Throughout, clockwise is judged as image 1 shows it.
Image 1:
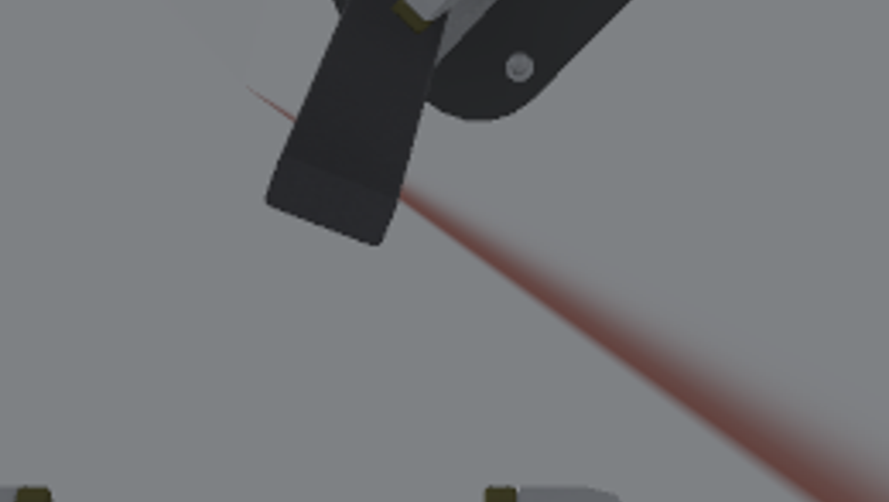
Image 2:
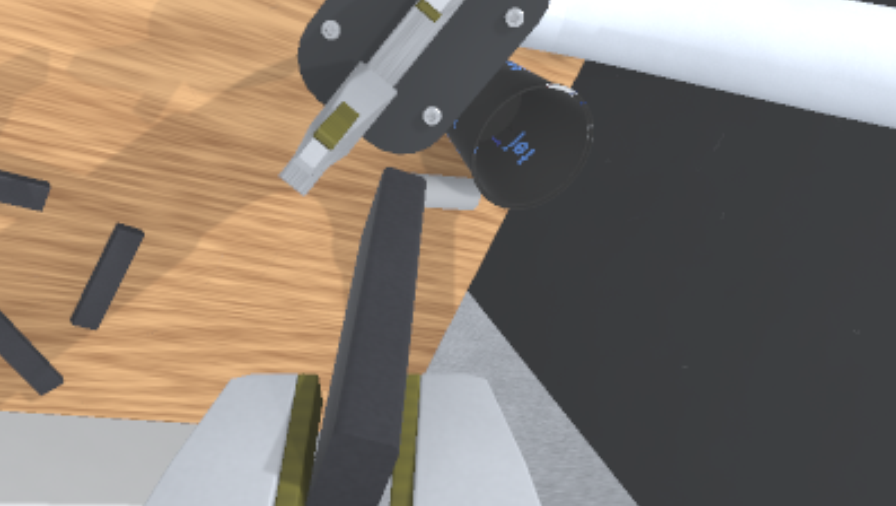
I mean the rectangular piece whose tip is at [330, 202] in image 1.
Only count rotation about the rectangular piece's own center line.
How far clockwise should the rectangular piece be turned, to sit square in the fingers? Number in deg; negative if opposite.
+19

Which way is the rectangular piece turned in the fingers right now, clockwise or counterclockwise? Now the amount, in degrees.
Counterclockwise, 19°
